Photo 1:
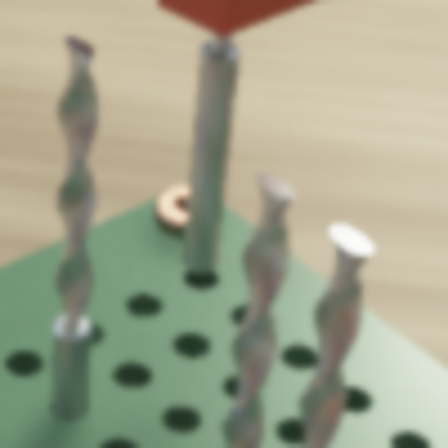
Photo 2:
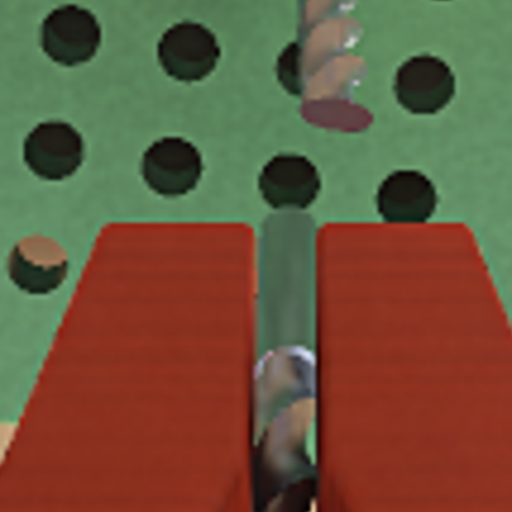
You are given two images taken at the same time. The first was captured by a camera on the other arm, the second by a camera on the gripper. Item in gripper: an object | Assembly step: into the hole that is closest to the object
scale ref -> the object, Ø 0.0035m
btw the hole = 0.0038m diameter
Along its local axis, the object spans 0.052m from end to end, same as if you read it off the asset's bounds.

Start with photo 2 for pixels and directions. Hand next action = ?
It's lined up and straight, so slide it straight in.
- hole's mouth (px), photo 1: [192, 345]
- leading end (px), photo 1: [199, 263]
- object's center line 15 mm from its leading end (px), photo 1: [212, 129]
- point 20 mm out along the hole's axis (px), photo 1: [208, 179]
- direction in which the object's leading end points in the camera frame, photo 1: [-0.01, 0.71, 0.70]
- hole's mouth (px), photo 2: [289, 183]
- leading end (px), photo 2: [289, 233]
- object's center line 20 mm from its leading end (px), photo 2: [289, 357]
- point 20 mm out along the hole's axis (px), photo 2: [289, 289]
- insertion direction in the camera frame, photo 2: [-0.01, -0.07, 1.00]
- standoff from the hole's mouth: 10.3 mm
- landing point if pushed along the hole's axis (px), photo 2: [289, 182]
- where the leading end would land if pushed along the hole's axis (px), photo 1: [191, 345]
